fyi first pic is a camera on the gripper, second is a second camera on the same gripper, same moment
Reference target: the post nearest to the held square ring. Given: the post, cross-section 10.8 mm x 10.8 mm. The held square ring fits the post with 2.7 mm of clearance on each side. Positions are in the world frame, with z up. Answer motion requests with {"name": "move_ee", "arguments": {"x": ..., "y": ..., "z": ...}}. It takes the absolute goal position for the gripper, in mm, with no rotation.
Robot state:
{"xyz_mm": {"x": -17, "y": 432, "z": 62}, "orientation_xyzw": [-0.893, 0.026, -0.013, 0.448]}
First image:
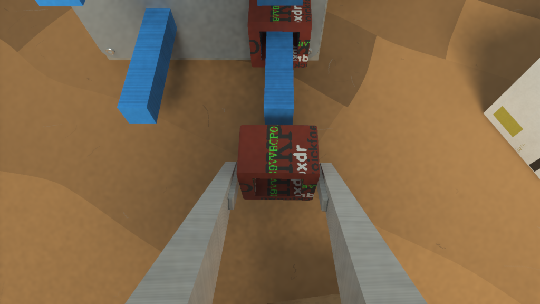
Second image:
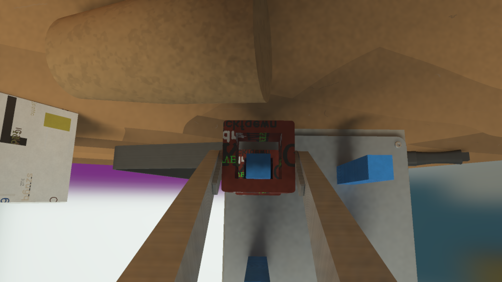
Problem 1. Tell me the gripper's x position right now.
-17
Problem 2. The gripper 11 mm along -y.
{"name": "move_ee", "arguments": {"x": -17, "y": 421, "z": 62}}
